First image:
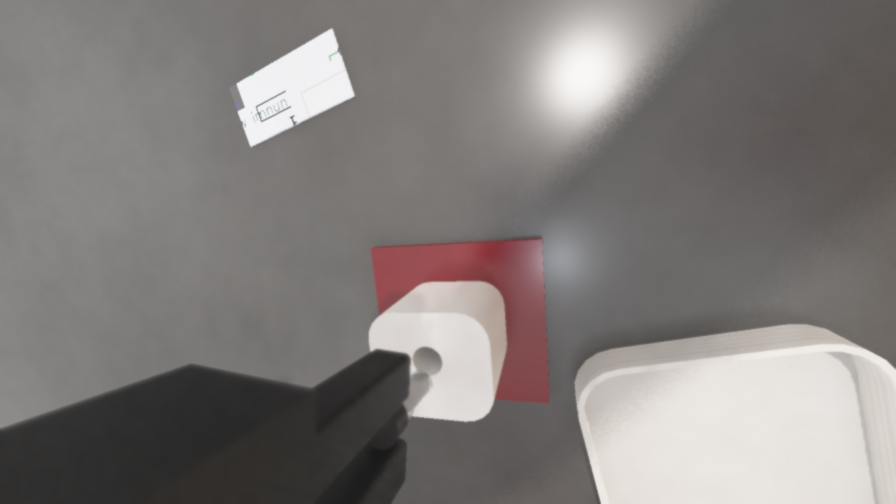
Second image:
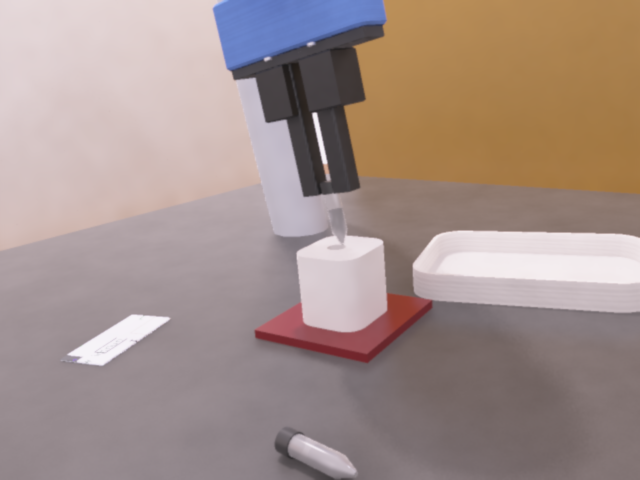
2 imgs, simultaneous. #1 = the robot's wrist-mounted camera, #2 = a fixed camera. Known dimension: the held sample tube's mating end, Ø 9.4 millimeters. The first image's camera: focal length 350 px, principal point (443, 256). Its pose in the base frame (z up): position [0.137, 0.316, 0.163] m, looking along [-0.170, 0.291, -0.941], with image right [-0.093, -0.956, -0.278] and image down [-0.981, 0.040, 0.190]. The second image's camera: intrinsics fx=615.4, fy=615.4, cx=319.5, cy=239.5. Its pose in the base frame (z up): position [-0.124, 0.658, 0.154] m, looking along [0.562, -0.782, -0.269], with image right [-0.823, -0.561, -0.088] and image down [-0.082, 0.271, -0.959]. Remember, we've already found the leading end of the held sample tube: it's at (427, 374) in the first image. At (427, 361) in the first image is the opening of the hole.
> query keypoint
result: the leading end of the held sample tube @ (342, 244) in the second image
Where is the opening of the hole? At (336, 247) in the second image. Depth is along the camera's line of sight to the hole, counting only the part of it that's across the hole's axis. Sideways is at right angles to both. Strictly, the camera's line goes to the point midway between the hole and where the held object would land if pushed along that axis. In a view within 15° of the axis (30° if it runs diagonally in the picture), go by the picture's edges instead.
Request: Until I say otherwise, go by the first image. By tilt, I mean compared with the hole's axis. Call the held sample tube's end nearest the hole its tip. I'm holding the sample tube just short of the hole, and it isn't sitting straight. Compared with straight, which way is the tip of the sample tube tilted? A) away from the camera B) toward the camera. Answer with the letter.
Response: A
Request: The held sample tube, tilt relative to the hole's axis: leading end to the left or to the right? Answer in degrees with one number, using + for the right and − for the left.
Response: 5
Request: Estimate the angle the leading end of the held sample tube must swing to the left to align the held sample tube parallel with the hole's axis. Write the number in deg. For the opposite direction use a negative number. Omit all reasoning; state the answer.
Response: 5
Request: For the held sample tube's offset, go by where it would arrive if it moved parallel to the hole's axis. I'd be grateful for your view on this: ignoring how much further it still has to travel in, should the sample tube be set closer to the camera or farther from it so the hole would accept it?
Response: closer
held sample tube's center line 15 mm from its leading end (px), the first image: (412, 391)
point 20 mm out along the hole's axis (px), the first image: (407, 391)
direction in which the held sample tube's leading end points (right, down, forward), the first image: [0.29, -0.04, 0.96]
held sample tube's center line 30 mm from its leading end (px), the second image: (332, 195)
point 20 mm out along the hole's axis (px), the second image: (334, 215)
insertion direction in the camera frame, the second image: [0.09, 0.96, 0.27]
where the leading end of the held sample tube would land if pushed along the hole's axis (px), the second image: (342, 247)
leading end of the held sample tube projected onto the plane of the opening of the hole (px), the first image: (429, 371)
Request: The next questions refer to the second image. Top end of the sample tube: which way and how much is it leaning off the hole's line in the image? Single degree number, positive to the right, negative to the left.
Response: -7°
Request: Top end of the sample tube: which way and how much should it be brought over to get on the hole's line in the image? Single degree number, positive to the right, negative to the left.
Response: 7°
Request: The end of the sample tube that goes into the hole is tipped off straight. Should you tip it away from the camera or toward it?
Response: away
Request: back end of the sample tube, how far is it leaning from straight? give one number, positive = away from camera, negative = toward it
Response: +5°
